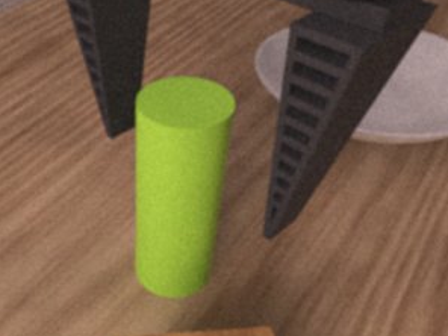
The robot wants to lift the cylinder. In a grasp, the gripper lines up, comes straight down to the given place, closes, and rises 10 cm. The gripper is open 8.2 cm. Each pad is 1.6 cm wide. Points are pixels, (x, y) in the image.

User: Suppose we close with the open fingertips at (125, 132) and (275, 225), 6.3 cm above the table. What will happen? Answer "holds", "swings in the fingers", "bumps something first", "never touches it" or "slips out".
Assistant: holds
